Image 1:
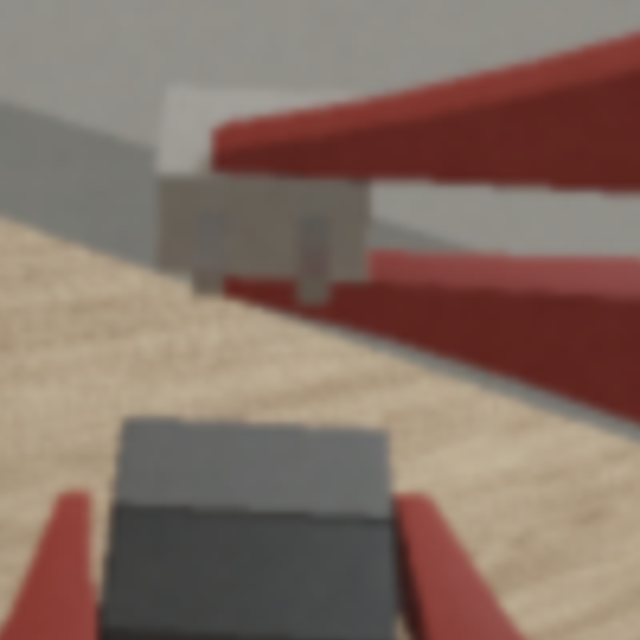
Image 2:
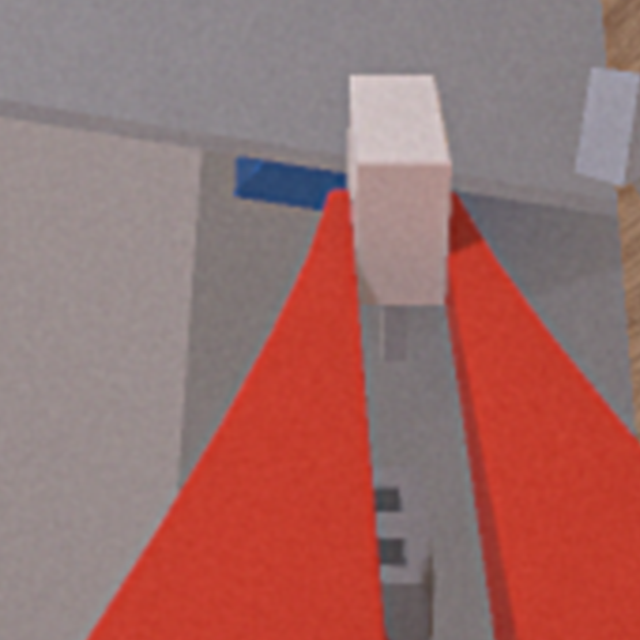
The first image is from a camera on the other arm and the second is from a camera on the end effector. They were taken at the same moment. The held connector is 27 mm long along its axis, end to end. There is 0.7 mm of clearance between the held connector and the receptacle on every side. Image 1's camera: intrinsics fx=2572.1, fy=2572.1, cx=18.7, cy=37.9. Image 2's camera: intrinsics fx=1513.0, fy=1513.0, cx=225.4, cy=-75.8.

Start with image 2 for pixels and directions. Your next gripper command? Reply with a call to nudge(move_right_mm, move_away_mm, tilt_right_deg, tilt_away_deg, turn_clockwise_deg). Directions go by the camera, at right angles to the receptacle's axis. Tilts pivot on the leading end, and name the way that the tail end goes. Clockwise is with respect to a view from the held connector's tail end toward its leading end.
nudge(0.0, 0.0, 0, 0, 0)

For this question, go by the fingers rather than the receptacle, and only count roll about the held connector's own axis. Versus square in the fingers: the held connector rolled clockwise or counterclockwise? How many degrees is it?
0°
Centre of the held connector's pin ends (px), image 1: [259, 286]
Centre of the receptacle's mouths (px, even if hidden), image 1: [252, 484]
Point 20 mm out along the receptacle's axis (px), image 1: [258, 334]
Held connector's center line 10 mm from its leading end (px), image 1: [262, 226]
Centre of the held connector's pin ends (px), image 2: [391, 329]
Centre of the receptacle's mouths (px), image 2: [385, 521]
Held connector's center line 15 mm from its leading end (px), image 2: [395, 211]
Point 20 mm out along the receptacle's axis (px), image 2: [389, 383]
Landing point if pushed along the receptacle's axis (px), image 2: [385, 521]
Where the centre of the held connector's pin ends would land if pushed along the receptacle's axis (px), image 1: [252, 484]
